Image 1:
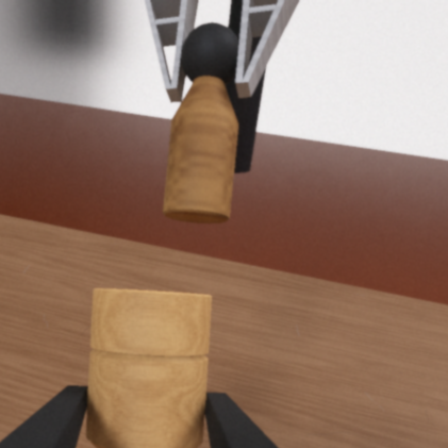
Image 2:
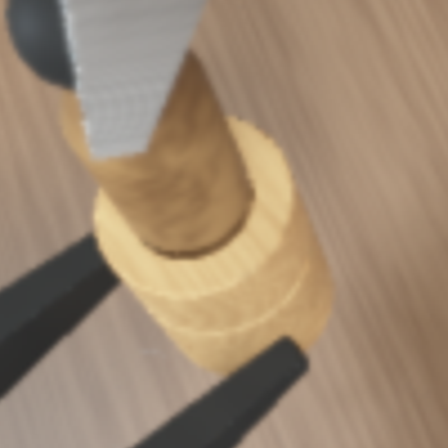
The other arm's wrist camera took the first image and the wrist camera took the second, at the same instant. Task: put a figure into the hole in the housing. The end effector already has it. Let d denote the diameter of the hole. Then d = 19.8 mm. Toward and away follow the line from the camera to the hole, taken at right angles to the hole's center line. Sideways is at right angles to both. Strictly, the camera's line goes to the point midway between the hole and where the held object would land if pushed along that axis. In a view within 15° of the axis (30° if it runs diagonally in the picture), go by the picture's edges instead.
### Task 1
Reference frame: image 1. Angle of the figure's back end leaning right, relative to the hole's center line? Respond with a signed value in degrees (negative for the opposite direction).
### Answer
2
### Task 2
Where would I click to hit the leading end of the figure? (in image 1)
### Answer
(195, 217)
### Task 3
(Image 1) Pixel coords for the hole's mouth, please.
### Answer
(152, 292)
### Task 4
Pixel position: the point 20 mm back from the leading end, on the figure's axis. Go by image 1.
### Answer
(203, 141)
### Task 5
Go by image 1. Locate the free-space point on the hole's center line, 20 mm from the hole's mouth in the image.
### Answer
(157, 216)
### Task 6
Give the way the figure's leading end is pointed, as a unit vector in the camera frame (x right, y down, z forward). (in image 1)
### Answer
[-0.09, 1.00, 0.02]
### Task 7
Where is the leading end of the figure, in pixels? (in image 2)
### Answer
(184, 192)
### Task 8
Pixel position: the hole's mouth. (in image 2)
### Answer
(190, 200)
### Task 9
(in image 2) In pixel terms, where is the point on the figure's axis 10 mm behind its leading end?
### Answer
(165, 157)
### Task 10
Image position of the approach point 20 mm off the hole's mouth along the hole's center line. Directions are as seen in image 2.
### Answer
(152, 137)
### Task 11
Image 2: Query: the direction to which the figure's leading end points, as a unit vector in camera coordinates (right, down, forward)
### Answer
[0.31, 0.44, 0.84]
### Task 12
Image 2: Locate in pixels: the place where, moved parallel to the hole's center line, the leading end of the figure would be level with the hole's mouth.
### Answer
(221, 252)
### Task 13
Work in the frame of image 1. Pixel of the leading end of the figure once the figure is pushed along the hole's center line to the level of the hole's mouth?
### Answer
(191, 294)
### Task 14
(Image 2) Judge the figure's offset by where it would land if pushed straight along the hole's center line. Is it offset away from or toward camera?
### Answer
Toward
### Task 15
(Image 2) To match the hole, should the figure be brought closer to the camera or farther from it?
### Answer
Farther
